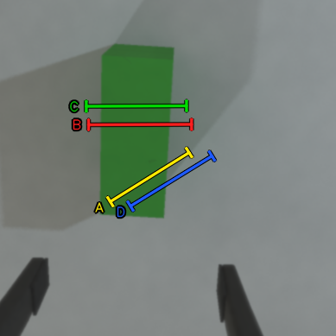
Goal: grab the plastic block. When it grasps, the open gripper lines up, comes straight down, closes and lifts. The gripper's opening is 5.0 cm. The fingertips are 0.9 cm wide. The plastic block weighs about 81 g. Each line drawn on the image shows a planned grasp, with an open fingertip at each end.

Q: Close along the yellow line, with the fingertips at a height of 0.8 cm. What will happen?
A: It slips out as the fingers close.
